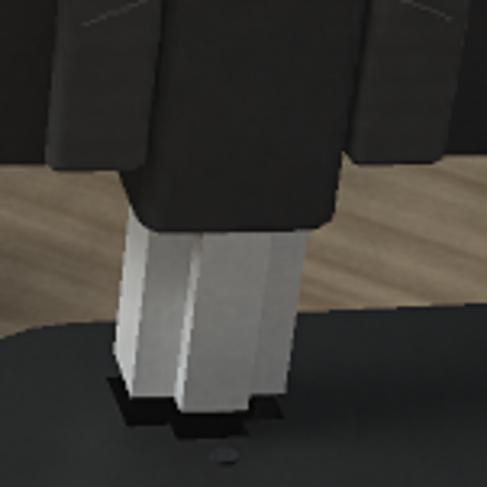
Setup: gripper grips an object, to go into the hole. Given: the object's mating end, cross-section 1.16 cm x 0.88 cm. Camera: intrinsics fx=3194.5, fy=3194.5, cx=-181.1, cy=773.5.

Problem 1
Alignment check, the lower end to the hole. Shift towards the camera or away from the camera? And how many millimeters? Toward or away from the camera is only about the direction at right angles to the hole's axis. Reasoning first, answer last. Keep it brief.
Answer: Lower end at (198, 374), hole at (194, 397)
Gap along the axis ≈ 2.6 mm
Pushed straight in, it lands at (194, 404)
Its miss has a component of 7.0 px towards the camera
Scale that way ≈ 6.88 px/mm
Offset = 7.0 / 6.88 = 1.0 mm
Final answer: away, 1.0 mm
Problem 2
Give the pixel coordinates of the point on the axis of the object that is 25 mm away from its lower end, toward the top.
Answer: (237, 66)
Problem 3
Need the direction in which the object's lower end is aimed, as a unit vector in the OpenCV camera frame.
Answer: [-0.04, 0.79, 0.62]
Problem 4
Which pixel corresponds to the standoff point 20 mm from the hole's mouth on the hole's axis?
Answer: (225, 157)
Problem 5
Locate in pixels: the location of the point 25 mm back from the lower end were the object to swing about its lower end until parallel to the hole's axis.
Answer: (237, 66)
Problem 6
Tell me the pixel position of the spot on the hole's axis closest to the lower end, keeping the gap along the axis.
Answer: (198, 367)
